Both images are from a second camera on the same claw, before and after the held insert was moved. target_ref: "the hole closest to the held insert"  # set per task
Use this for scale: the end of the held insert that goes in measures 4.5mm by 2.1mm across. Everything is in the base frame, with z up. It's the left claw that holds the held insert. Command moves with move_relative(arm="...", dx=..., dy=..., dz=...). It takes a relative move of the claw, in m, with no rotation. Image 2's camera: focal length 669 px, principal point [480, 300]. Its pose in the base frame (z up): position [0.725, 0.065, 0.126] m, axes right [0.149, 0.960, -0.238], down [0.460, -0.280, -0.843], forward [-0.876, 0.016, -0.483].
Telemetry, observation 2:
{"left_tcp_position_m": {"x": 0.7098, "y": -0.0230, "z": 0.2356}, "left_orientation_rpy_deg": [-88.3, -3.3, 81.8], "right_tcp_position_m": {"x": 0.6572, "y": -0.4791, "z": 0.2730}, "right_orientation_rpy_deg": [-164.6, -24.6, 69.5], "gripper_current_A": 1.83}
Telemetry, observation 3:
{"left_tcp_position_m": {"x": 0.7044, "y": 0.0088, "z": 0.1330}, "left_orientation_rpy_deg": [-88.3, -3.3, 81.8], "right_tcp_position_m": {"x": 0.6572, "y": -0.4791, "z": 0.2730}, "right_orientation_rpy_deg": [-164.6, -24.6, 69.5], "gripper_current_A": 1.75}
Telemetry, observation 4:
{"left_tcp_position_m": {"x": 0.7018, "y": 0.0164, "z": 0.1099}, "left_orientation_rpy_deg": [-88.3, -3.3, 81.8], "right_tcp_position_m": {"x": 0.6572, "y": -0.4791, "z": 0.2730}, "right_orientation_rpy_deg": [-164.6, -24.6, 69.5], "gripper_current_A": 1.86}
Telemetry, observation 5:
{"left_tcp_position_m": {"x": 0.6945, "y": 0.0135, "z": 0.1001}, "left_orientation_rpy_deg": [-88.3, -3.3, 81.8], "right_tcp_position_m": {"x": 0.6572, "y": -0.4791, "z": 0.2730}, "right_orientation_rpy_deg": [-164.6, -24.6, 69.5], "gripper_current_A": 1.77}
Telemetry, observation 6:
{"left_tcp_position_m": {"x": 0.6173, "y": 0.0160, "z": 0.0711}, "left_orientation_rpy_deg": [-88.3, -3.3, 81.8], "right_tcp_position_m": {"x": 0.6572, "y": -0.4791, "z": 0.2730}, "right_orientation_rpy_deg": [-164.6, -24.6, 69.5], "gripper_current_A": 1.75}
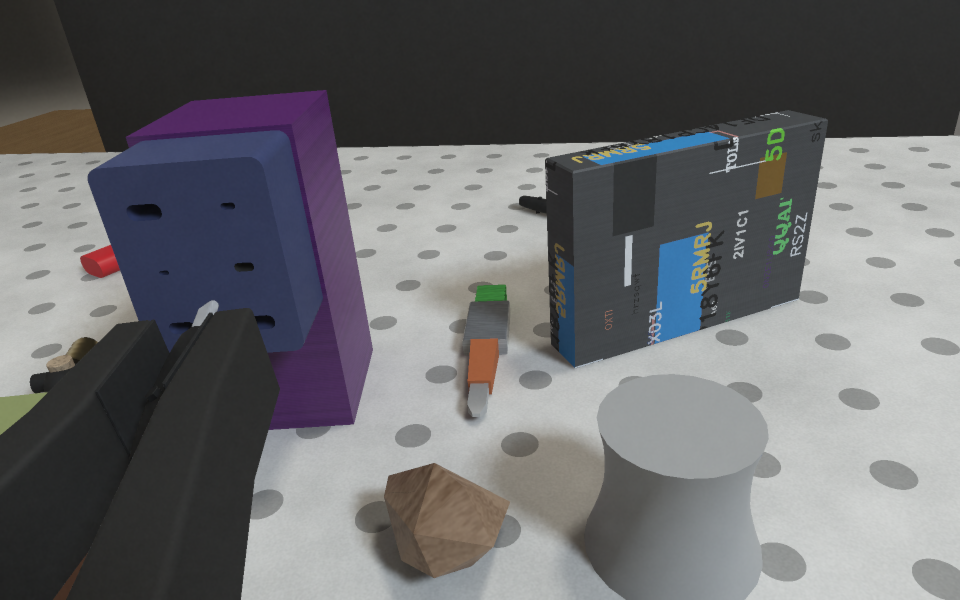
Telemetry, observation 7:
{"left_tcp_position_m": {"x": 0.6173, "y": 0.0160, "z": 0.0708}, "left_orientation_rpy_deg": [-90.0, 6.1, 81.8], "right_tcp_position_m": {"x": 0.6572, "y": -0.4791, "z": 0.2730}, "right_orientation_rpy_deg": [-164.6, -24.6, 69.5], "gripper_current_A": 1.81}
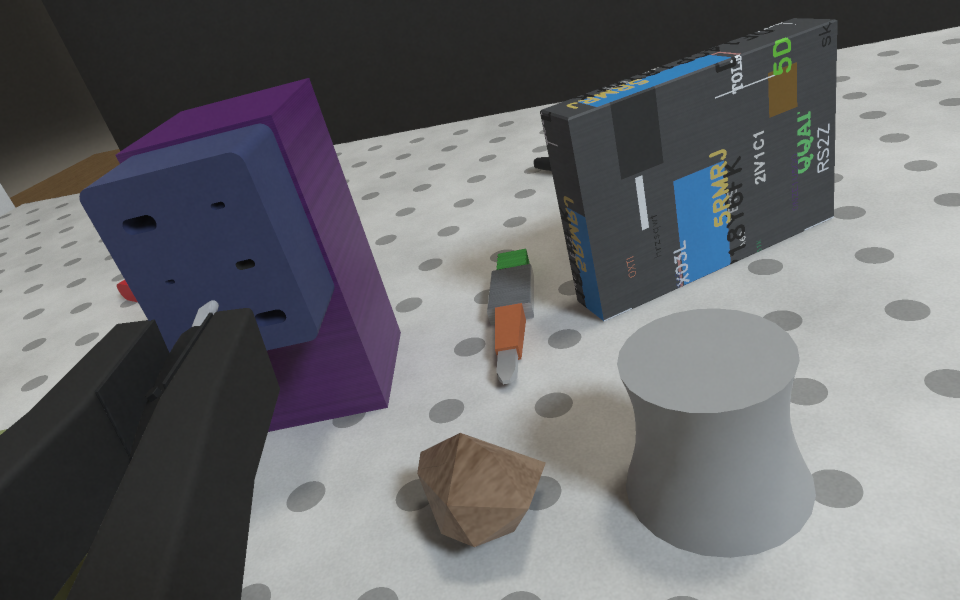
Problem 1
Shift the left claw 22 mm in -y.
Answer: move_relative(arm="left", dx=0.0000, dy=-0.0220, dz=0.0000)
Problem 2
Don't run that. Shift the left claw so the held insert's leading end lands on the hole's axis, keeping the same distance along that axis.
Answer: move_relative(arm="left", dx=-0.0002, dy=-0.0014, dz=-0.0029)
